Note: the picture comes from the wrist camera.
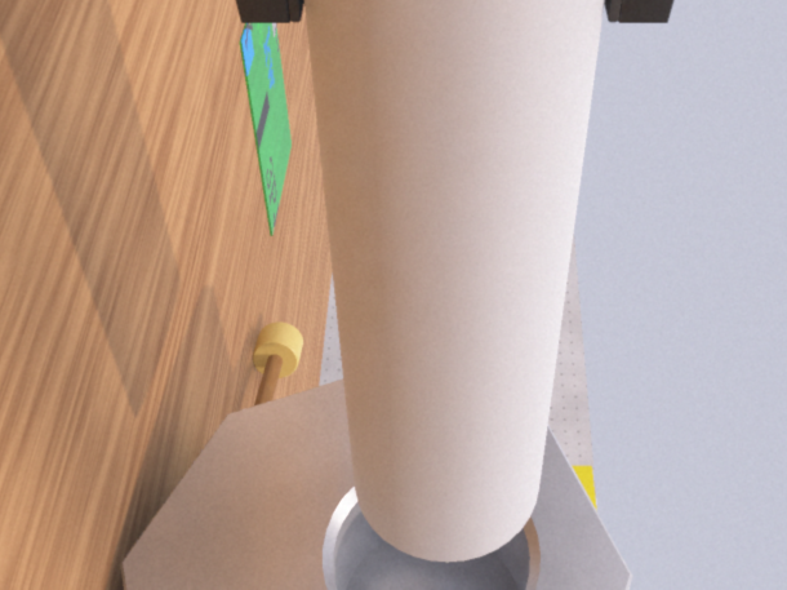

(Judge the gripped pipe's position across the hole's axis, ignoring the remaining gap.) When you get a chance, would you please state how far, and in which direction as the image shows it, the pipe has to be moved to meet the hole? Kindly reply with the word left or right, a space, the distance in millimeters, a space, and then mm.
left 2.9 mm
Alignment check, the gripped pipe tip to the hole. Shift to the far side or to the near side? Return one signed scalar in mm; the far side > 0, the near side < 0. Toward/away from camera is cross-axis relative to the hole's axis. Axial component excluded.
-5.0
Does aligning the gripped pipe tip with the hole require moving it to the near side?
yes
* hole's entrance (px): (431,550)
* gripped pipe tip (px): (446,474)
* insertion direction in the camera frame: [0.00, 0.74, 0.68]
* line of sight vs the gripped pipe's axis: 32 degrees
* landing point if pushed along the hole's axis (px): (445,528)
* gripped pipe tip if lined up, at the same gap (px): (431,497)
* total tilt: 0 degrees
